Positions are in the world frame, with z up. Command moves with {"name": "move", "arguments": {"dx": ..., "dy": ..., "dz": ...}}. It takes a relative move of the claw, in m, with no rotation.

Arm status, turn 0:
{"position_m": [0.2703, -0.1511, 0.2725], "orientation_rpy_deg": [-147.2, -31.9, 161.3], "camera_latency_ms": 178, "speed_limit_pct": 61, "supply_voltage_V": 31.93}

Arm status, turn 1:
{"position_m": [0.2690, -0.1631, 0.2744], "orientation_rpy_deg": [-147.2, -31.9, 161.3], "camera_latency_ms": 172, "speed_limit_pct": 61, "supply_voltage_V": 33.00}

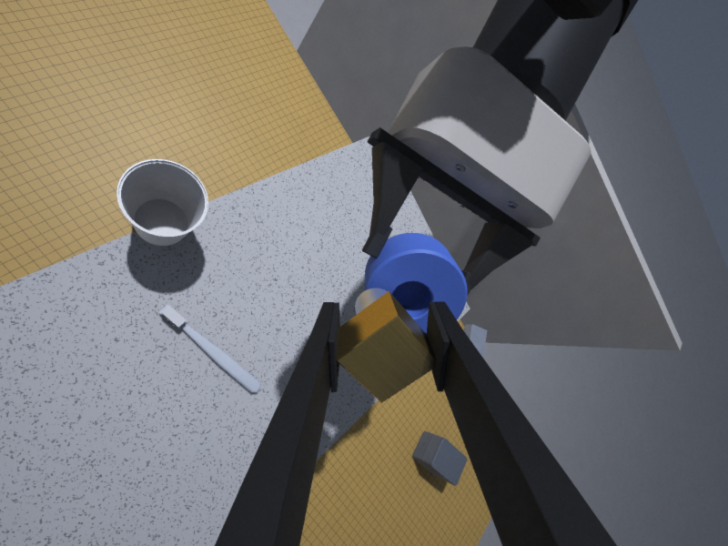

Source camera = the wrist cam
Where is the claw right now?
[0.2690, -0.1631, 0.2744]

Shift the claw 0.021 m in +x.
{"name": "move", "arguments": {"dx": 0.0210, "dy": 0.0000, "dz": 0.0000}}
